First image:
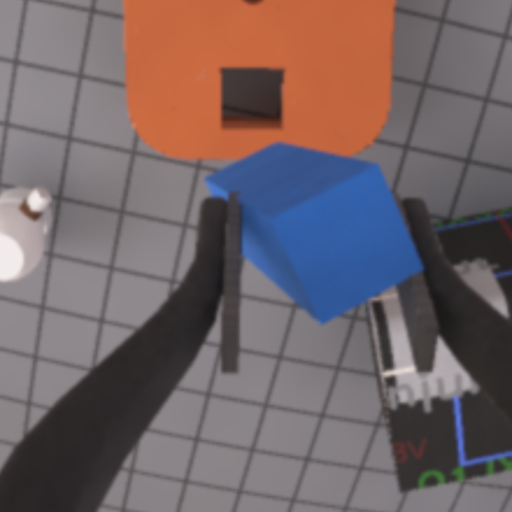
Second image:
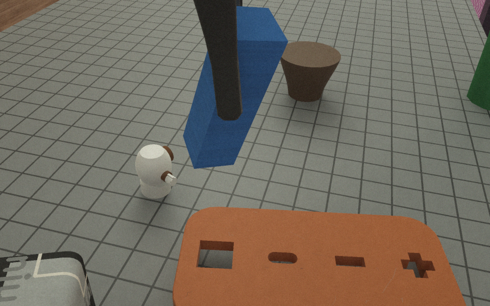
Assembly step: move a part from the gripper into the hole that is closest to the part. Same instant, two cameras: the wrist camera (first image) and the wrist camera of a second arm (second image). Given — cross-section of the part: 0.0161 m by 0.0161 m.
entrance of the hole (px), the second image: (215, 254)
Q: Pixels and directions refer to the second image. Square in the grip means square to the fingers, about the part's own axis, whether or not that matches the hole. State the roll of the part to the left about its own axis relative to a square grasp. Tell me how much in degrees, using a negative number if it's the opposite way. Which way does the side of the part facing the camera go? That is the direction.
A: -26
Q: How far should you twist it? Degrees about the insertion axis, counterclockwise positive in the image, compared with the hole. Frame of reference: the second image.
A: -24
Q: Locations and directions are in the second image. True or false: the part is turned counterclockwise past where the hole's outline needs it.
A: True
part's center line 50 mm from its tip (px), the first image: (331, 235)
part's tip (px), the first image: (258, 196)
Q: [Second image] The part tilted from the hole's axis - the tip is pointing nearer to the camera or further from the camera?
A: further
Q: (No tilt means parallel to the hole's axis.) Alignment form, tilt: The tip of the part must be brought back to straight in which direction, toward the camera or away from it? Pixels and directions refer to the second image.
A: The tip must be brought back 13° toward the camera.
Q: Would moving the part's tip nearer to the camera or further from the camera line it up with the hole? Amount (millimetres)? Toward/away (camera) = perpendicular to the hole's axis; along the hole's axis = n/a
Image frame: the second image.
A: further, 0.9 mm
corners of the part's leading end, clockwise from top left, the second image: (182, 136), (221, 133), (233, 164), (193, 168)
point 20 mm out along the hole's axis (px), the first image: (252, 121)
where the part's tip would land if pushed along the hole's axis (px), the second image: (210, 255)
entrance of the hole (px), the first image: (252, 98)
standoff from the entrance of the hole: 61.3 mm
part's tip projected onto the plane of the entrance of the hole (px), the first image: (256, 108)
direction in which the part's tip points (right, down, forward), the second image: [-0.28, 0.62, 0.73]
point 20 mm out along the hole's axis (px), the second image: (215, 224)
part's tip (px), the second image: (208, 150)
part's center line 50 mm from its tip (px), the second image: (245, 47)
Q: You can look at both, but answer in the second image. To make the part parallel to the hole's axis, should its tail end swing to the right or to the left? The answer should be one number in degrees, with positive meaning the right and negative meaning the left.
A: -14
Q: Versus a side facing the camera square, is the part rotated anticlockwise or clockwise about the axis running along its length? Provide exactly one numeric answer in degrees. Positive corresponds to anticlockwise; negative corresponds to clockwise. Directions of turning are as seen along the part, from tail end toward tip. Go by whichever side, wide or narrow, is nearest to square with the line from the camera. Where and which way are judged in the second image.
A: 32
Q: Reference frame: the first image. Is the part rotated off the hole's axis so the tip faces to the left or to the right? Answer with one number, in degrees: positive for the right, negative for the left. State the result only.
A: -12
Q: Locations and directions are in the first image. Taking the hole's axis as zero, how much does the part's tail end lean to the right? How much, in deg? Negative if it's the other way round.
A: 12
